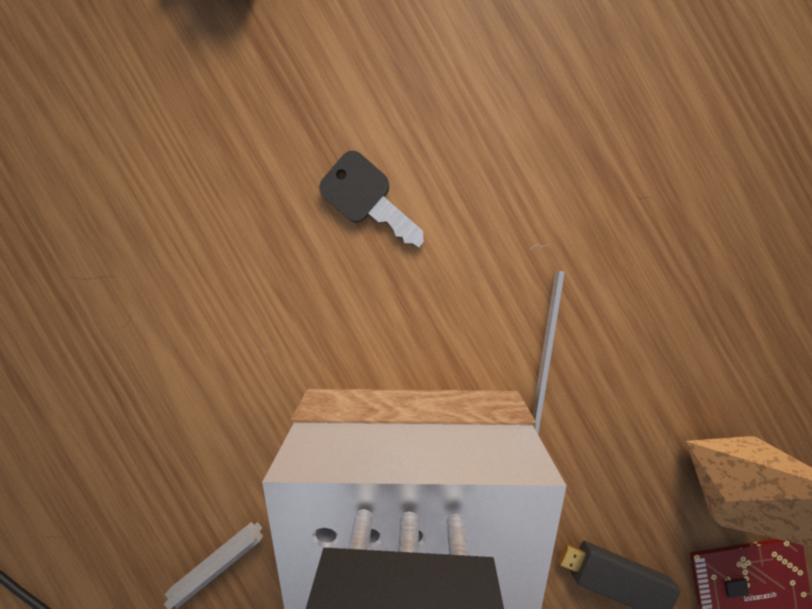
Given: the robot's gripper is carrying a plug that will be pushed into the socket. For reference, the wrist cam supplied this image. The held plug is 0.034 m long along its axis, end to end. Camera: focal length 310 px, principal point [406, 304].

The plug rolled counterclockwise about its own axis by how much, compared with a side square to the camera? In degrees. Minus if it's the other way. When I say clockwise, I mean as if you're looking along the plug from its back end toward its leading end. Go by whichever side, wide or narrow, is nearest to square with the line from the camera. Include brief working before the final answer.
Across its leading end, its midline runs from [356, 515] to [464, 521]
Square to the camera, that would run from [355, 514] to [463, 522]
So it's rolled about 1° counterclockwise
So: 1
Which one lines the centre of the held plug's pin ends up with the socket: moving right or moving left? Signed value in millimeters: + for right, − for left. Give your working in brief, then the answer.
Leading end at [409, 518], socket at [368, 538]
Gap along the axis ≈ 1.6 mm
Pushed straight in, it lands at [409, 512]
Its miss has a component of 39.1 px right
Scale that way ≈ 3.68 px/mm
Offset = 39.1 / 3.68 = 10.6 mm
So: -10.6
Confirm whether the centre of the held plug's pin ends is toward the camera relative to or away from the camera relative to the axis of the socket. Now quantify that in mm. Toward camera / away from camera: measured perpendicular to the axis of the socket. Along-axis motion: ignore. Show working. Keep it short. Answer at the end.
Leading end at [409, 518], socket at [368, 538]
Gap along the axis ≈ 1.6 mm
Pushed straight in, it lands at [409, 512]
Its miss has a component of 27.8 px toward the camera
Scale that way ≈ 2.71 px/mm
Offset = 27.8 / 2.71 = 10.3 mm
So: toward, 10.3 mm
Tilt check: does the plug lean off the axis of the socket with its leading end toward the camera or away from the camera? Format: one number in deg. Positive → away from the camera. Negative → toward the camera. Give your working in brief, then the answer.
If it were straight, the plug would be seen about 52° from end-on
It's seen about 52° from end-on
Its back end leans 52 - 52 = 0°
So: 0
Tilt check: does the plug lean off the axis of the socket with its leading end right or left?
right
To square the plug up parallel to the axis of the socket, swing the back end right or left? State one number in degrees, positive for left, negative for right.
-2
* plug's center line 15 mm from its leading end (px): [406, 585]
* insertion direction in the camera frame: [0.01, -0.30, 0.95]
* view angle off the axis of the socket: 55 deg
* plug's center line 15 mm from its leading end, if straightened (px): [409, 585]
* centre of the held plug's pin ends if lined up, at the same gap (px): [367, 544]
